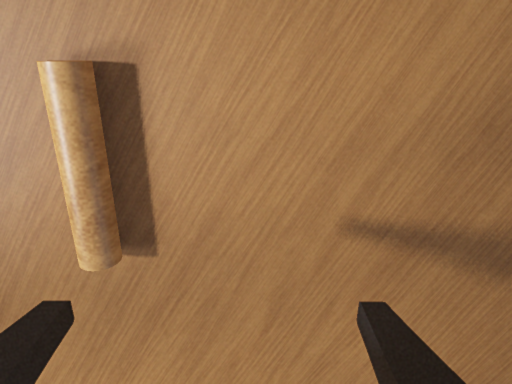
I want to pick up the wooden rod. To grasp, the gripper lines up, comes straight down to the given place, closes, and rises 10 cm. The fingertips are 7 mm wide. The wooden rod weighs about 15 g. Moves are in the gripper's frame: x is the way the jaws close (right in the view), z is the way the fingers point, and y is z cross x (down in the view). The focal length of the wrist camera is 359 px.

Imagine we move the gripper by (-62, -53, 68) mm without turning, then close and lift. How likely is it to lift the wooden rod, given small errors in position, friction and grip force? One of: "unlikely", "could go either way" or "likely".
could go either way

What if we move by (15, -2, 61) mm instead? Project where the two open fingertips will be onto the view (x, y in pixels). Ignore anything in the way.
(174, 207) and (353, 208)

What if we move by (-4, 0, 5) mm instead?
(64, 298) and (337, 299)
